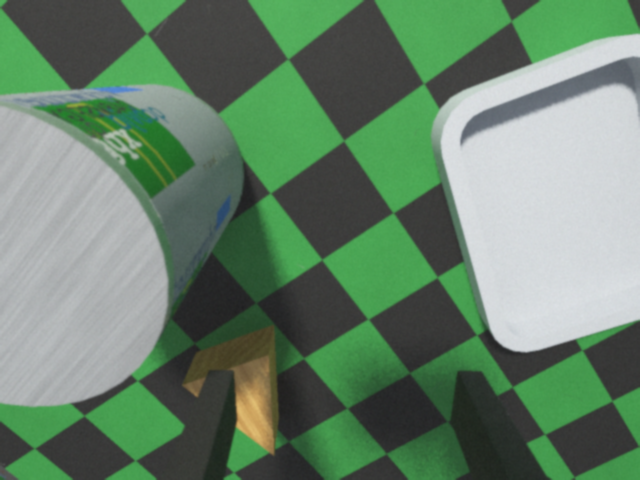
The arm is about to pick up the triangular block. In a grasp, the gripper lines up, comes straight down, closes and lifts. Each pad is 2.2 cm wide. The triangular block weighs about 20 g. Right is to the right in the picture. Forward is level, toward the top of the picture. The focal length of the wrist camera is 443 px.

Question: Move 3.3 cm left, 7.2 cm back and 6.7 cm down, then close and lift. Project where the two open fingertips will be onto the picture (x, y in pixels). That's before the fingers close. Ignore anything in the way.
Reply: [204, 419] and [343, 420]

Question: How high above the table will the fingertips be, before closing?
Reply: 0.8 cm

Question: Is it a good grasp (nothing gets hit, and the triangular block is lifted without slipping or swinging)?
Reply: Yes.

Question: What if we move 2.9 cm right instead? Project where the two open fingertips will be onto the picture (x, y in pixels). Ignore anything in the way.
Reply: [319, 395] and [536, 396]

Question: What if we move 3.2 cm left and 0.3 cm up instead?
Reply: [141, 402] and [363, 402]
